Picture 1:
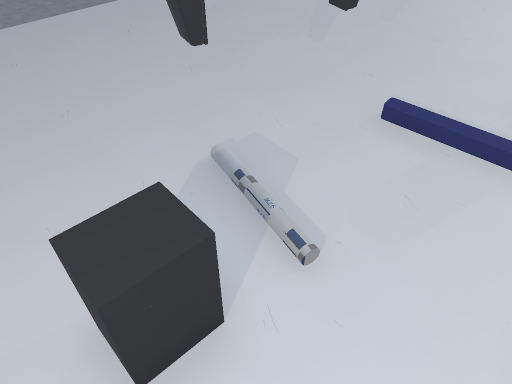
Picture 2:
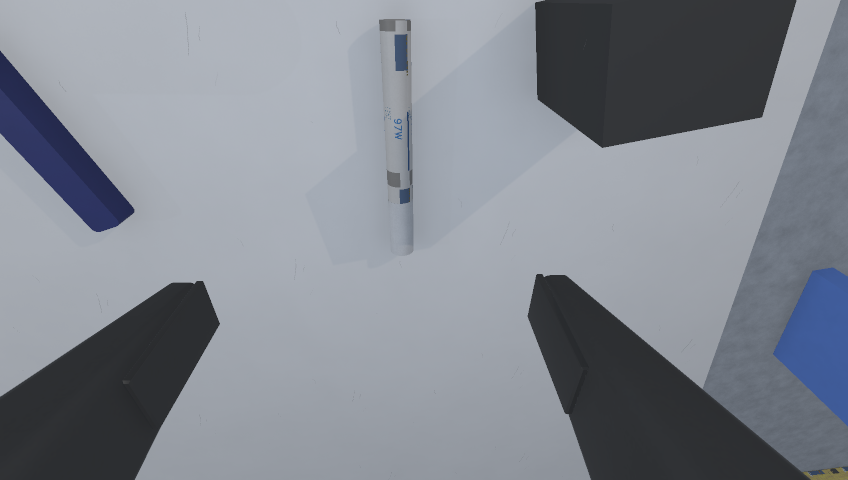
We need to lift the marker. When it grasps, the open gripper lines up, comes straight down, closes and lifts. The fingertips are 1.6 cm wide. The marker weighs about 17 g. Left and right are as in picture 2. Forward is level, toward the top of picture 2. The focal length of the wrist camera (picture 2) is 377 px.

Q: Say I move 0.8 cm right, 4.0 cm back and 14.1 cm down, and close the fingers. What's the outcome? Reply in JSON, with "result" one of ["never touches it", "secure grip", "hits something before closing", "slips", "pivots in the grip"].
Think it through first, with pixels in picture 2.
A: Open fingertips: (337, 202) and (473, 200)
Their height above the table: 0.7 cm
Way in: clear.
The fingers overlap it by 0.9 cm from their tips.
Width at the pads: 1.5 cm
Once gripped, the pads press on it head-on.
Weight: about 17 g
Center of mass: (399, 154), 3.1 cm horizontally from the middle of where it's gripped
The pads can hold that.
Answer: {"result": "secure grip"}

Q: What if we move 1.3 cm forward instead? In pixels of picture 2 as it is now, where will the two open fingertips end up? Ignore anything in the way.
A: (197, 264) and (538, 258)

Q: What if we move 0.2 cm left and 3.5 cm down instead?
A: (249, 236) and (499, 232)
